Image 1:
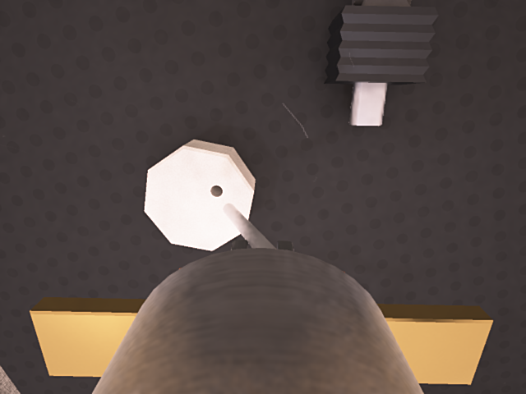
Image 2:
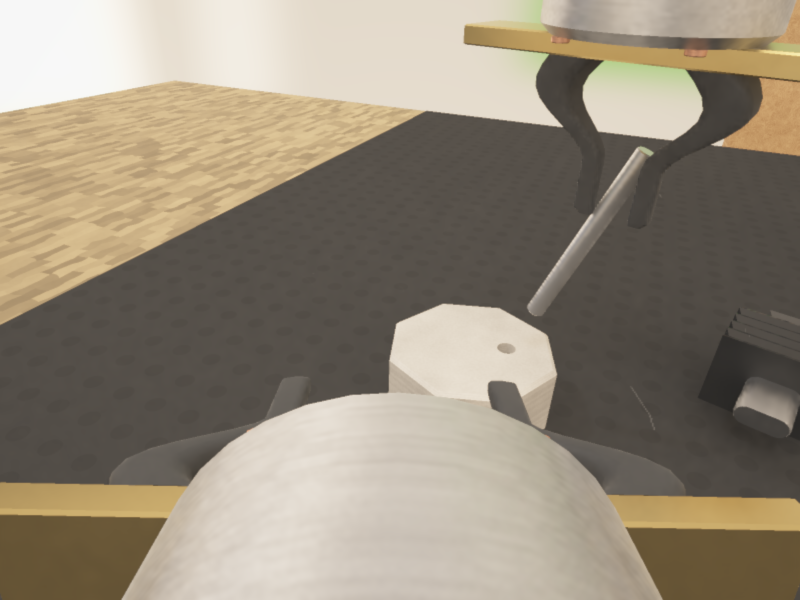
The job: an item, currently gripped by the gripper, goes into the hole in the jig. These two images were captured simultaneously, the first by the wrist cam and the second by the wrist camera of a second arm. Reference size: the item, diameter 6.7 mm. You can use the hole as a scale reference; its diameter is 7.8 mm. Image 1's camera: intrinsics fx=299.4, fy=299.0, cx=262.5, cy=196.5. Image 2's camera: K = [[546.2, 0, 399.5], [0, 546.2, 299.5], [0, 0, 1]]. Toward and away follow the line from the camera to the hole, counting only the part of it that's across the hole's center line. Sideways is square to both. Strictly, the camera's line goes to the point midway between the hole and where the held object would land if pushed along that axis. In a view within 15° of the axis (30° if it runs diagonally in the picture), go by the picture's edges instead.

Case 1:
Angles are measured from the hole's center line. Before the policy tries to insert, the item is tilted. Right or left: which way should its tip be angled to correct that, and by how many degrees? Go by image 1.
Right, 17 degrees

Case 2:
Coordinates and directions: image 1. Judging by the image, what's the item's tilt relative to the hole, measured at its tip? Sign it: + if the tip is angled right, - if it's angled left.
-17°

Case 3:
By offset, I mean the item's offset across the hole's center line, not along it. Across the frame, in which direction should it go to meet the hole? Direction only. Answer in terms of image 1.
left

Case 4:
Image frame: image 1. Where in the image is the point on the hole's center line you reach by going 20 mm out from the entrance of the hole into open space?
(211, 201)

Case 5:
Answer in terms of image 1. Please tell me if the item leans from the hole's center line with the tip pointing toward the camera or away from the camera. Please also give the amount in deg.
away, 12°

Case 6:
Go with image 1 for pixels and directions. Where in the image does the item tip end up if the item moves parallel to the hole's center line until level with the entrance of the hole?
(233, 195)

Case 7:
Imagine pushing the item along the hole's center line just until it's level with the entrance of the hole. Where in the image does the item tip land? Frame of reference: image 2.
(525, 360)

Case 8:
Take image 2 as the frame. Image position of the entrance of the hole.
(506, 348)

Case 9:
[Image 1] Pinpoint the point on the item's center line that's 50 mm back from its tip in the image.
(258, 242)

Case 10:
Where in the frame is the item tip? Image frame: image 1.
(228, 208)

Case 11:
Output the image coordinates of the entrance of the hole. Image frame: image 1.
(216, 191)

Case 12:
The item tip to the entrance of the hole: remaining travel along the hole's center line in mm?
23.9 mm

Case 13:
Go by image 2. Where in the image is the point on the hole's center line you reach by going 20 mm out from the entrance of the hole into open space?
(513, 307)

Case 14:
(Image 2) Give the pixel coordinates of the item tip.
(534, 310)

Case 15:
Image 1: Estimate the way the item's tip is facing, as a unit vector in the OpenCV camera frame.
[-0.35, -0.24, 0.91]

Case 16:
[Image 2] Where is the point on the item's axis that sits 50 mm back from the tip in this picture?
(610, 204)
